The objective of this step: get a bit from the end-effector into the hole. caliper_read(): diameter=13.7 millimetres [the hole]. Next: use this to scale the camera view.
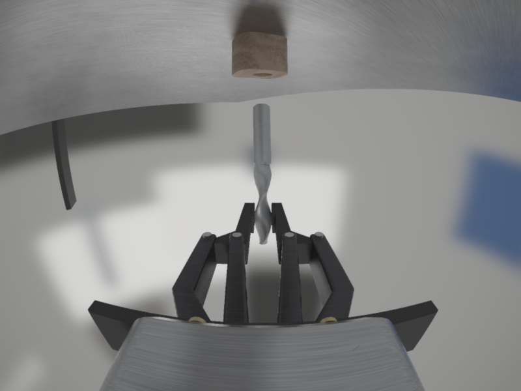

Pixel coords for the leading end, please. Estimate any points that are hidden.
(261, 106)
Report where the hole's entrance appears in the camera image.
(262, 75)
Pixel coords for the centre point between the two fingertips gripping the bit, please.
(263, 210)
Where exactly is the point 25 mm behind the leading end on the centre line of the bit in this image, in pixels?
(262, 138)
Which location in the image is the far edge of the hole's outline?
(262, 76)
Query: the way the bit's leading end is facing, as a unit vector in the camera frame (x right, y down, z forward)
[-0.01, -1.00, 0.02]
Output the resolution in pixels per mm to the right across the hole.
1.4
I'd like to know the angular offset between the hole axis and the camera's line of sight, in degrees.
79
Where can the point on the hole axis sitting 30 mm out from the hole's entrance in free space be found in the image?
(262, 114)
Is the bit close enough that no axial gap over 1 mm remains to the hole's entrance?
No
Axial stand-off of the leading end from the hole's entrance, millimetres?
23.3 mm
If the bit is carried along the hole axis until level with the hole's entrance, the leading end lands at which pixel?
(261, 75)
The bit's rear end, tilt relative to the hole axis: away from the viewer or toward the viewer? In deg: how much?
19 degrees toward
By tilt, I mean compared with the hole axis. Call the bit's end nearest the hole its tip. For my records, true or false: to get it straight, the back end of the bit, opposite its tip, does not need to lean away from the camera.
False
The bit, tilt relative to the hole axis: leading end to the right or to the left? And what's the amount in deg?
1 degree left
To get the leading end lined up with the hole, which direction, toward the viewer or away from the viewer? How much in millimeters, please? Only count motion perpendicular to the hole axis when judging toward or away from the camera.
Unclear from this view: probably between 13.0 mm toward and 4.0 mm away. A closer look or another angle would help.
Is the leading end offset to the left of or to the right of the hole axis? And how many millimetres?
1.0 mm left
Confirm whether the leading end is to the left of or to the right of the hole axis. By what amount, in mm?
1.0 mm left
